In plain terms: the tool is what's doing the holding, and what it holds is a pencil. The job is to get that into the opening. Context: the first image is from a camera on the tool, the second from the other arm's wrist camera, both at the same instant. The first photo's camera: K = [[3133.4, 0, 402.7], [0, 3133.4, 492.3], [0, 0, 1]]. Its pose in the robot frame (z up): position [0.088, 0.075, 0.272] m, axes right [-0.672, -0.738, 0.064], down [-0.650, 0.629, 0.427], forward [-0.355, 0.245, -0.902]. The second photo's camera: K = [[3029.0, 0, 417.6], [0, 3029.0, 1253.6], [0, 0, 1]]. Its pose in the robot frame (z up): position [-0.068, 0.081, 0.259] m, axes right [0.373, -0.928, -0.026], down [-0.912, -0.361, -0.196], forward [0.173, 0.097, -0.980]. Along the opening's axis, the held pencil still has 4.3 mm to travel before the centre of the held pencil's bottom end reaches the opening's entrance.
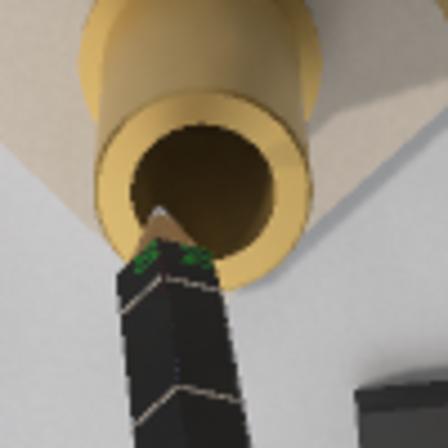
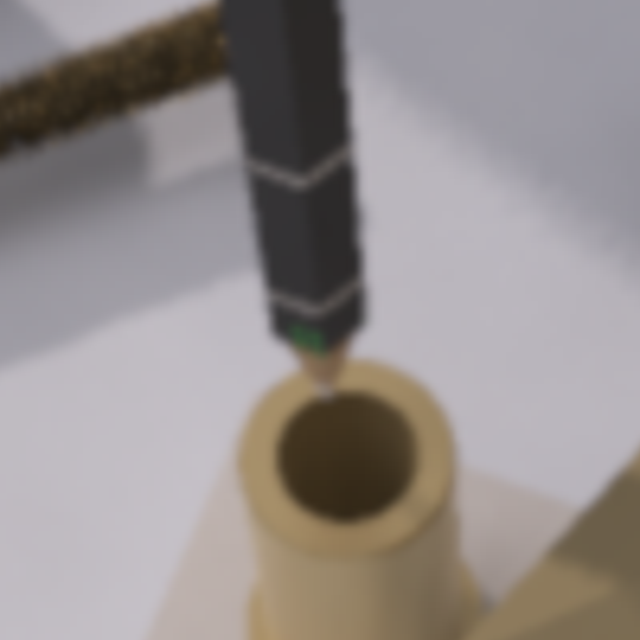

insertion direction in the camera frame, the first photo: [-0.06, -0.43, 0.90]
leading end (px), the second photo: (327, 392)
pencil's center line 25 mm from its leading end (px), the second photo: (308, 241)
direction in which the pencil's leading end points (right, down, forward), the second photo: [0.02, 0.13, 0.99]
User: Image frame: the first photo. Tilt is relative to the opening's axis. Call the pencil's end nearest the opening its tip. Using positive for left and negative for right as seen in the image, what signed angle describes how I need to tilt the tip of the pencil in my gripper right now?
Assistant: -3°
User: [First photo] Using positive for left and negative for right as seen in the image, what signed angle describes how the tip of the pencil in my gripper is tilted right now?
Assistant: 3°
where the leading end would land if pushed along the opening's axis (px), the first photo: (159, 192)
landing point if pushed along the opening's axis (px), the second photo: (330, 418)
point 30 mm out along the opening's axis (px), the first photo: (206, 340)
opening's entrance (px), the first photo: (203, 193)
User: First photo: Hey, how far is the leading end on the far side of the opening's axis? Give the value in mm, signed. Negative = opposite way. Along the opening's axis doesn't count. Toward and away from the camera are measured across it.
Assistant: 0
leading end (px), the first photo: (158, 211)
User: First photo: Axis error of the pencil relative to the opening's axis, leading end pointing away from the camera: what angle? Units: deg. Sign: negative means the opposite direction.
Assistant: -1
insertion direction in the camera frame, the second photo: [0.03, 0.20, 0.98]
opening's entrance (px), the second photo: (347, 456)
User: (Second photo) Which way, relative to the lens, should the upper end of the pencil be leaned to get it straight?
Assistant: Away from the lens
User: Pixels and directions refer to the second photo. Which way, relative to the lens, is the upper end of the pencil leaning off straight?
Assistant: Toward the lens
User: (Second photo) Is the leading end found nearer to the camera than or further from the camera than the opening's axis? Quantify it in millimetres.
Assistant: 3 mm further
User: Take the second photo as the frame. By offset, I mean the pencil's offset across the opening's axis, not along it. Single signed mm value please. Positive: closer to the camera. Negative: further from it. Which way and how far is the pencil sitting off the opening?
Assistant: -3
